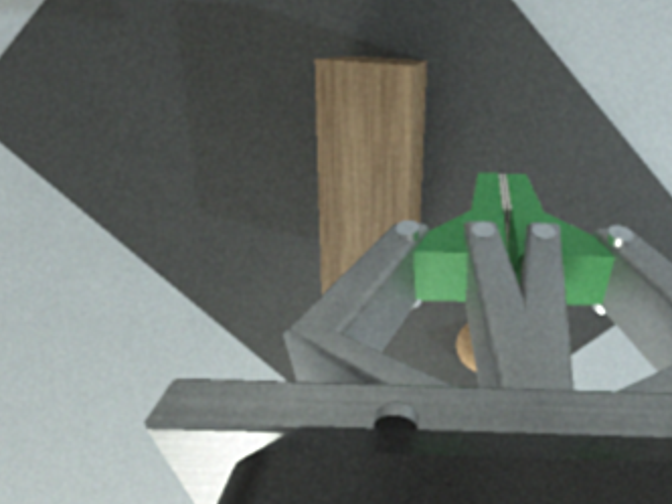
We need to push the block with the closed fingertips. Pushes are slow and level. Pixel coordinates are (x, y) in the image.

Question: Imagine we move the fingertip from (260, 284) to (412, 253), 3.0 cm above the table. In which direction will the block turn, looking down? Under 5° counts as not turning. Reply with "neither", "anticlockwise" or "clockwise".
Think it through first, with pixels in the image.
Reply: In the image, it goes mostly right.
The center of mass is at (377, 175).
The push's line passes below the center of mass.
Pushing right, below the center of mass, turns it counterclockwise.
Answer: anticlockwise
